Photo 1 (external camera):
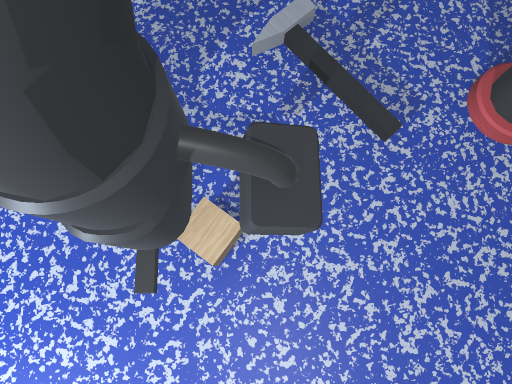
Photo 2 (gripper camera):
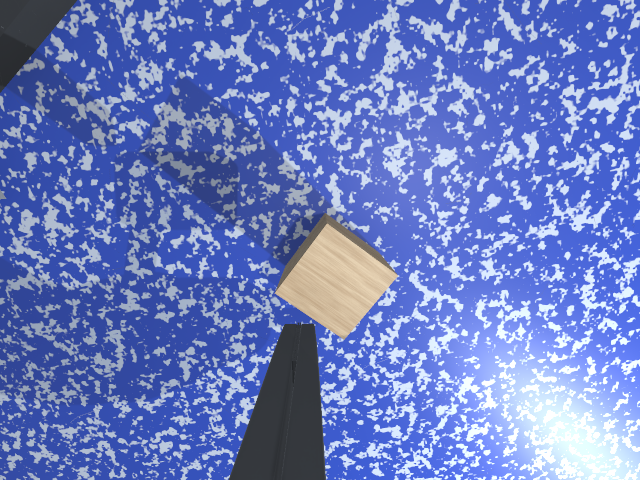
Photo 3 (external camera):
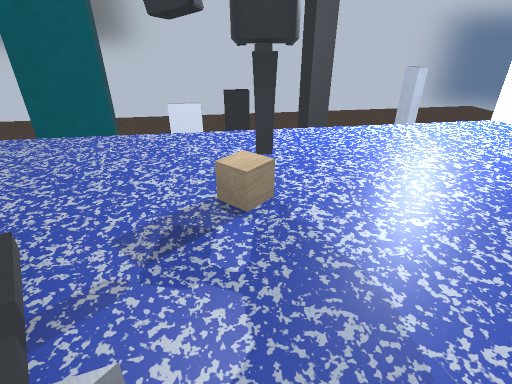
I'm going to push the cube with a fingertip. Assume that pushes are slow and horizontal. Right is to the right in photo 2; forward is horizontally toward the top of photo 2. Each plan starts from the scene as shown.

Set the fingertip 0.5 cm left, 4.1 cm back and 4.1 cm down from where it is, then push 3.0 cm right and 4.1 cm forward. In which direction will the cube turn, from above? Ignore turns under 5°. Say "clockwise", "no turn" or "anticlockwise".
anticlockwise

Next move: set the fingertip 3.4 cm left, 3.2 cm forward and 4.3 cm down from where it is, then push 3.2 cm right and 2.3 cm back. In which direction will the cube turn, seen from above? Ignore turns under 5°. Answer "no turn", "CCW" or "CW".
CCW

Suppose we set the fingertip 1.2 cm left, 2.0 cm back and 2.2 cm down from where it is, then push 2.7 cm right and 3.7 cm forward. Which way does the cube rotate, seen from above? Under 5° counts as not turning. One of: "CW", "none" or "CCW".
none

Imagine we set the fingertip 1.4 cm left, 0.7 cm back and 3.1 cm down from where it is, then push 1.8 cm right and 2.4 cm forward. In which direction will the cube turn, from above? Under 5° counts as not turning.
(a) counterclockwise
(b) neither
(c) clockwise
c

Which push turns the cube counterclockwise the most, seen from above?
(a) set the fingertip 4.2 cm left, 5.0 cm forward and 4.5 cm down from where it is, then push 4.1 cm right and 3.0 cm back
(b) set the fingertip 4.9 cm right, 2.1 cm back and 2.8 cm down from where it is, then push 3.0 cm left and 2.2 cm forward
(a)

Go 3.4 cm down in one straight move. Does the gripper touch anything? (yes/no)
yes

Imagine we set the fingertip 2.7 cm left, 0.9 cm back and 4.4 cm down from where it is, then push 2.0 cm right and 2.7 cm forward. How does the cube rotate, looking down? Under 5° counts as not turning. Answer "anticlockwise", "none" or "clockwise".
clockwise

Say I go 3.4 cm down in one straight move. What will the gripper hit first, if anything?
The cube

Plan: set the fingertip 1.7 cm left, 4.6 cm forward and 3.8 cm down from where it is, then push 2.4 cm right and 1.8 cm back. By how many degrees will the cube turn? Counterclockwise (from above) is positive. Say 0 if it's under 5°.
0

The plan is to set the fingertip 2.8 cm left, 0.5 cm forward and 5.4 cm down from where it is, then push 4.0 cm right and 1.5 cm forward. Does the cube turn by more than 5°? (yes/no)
yes

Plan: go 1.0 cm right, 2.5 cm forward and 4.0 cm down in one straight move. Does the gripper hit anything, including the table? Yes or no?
Yes

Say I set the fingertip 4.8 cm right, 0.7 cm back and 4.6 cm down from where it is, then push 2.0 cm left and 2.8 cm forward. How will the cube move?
It slides, and turns counterclockwise by about 20° (seen from above).

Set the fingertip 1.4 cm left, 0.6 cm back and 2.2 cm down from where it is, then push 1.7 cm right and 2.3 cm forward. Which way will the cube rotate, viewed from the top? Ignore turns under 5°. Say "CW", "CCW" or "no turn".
CW

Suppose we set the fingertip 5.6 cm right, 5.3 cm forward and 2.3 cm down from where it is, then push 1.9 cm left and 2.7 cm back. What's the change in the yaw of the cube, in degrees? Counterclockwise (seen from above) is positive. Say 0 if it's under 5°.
-17
